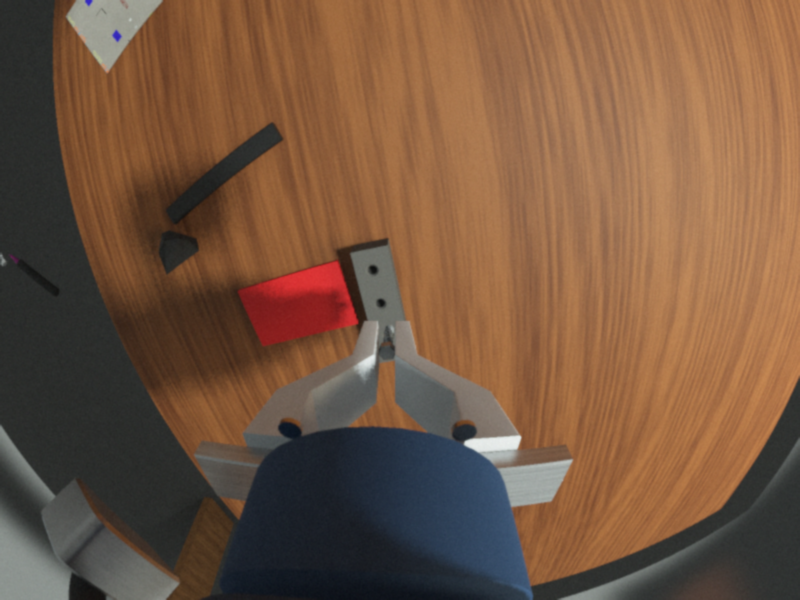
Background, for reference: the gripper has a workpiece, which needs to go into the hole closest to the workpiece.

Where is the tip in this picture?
(389, 328)

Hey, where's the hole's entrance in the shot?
(380, 303)

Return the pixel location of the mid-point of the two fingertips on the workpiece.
(387, 344)

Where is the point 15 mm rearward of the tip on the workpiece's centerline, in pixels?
(387, 346)

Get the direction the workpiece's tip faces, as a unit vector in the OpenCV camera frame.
[0.03, -0.42, 0.91]

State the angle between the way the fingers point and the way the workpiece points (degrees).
2 degrees

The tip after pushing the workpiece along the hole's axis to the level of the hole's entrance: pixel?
(390, 304)

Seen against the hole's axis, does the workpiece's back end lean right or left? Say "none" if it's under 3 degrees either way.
none

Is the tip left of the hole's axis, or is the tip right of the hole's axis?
right
